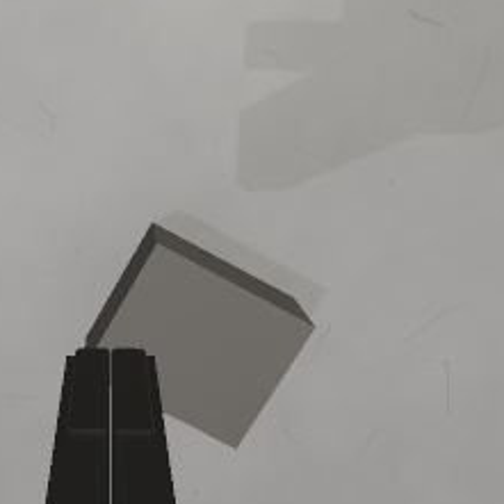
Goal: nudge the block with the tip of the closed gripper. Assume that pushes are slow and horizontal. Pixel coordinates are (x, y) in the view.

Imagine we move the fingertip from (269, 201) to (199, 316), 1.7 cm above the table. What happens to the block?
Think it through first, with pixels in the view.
In the view, it goes mostly down.
The center of mass is at (193, 332).
The push's line passes through the center of mass.
Pushing down, through the center of mass, slides it with almost no turn.
Answer: It slides along with almost no turn.
